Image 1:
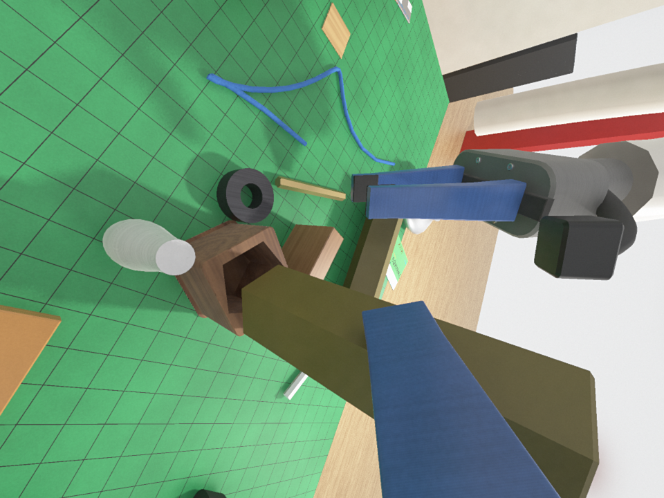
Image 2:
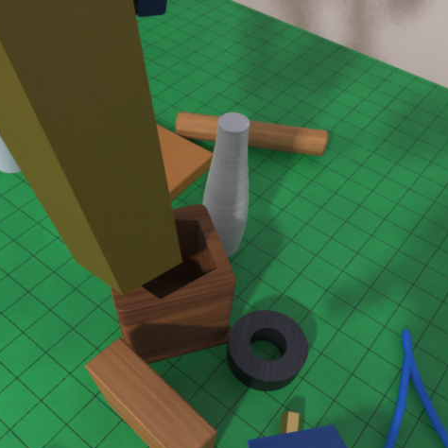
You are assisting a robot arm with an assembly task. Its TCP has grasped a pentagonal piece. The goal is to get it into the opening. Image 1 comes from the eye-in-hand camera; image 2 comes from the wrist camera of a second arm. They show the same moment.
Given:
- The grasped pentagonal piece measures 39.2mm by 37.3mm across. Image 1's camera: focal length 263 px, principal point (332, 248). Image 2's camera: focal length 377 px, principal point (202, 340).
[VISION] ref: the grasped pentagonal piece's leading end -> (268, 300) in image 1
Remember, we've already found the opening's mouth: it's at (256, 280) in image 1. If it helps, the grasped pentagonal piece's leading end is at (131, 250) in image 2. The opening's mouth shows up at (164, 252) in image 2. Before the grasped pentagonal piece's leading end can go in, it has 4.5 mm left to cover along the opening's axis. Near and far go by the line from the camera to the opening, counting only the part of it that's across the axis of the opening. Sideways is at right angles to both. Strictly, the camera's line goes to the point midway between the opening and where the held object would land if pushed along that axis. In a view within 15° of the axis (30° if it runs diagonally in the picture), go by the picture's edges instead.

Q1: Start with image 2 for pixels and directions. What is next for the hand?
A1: Tilt the pentagonal piece's back end 6° right, pivoting on its tip. Move the pentagonal piece 12 mm right and 1 mm away from the camera. Then push it straight in.
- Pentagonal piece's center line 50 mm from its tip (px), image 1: (340, 335)
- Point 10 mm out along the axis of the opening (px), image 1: (267, 283)
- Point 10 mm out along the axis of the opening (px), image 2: (162, 234)
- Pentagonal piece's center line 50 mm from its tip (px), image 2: (85, 123)
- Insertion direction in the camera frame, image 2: [-0.02, 0.46, 0.89]
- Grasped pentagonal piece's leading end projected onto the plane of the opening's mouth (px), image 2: (133, 258)
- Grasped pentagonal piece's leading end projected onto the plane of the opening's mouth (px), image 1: (263, 298)

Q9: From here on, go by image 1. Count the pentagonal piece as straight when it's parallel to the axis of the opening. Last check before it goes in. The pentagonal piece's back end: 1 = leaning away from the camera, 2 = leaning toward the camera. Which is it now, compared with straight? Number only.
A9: 1

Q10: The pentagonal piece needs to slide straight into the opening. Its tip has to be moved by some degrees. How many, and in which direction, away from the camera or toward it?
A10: 5 degrees, away from the camera.
